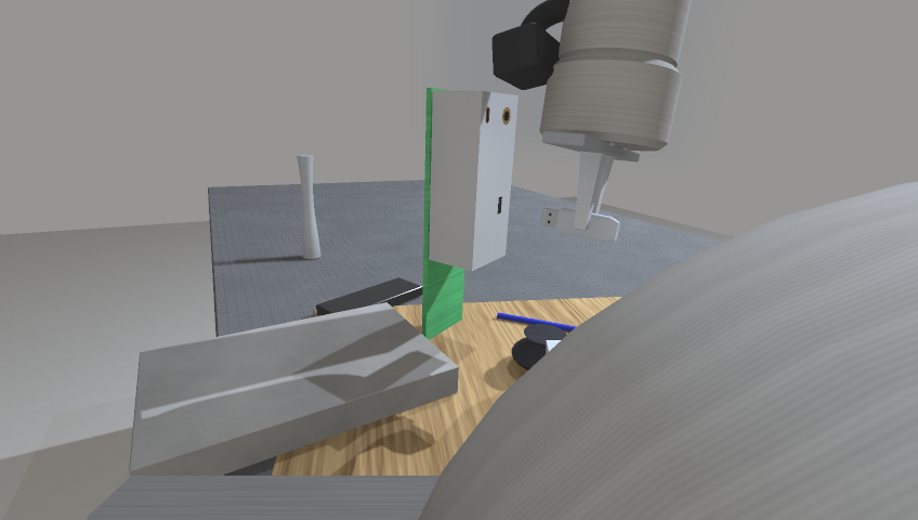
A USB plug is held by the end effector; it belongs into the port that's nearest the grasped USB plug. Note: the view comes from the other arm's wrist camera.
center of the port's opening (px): (499, 205)
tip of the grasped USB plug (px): (543, 216)
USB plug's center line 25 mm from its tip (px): (577, 223)
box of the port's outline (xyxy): [497, 196, 502, 214]
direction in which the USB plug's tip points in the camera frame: [-0.82, -0.24, 0.53]
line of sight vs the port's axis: 62°
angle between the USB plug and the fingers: 91°
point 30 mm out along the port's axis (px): (537, 211)
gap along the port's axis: 36.1 mm
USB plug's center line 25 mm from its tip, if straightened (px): (578, 222)
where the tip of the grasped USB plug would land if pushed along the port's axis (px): (497, 208)

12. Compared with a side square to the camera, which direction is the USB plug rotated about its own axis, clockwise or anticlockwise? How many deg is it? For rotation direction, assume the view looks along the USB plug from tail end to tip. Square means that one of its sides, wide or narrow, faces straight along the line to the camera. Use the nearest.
Hard to tell from this view: probably between 18° clockwise and 11° anticlockwise. I'd look again from closer, or from another side.

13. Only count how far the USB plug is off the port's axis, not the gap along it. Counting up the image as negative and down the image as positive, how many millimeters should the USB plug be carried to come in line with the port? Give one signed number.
-2.6 mm

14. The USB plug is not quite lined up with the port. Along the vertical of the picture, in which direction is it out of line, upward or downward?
Downward

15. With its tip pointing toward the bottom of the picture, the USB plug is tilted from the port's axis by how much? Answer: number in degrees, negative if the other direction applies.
-1

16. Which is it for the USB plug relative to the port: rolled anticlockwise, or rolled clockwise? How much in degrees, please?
Unclear from this view: probably between 13° clockwise and 16° anticlockwise. A closer look or another angle would help.
